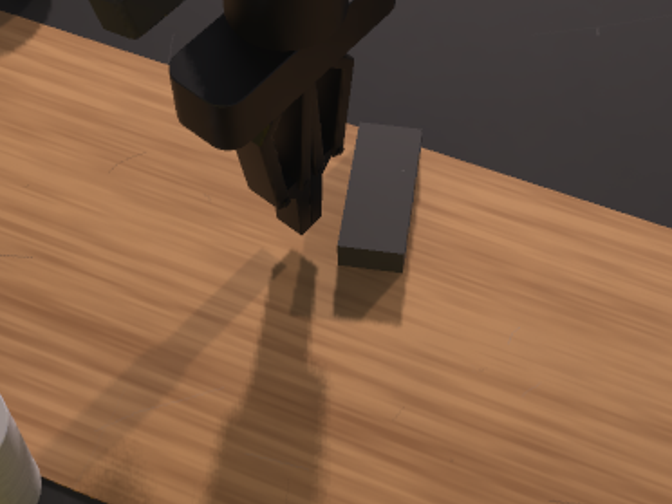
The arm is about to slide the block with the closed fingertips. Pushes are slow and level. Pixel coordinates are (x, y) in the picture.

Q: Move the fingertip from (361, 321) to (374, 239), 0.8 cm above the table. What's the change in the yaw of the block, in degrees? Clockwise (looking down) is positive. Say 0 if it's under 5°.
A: 0
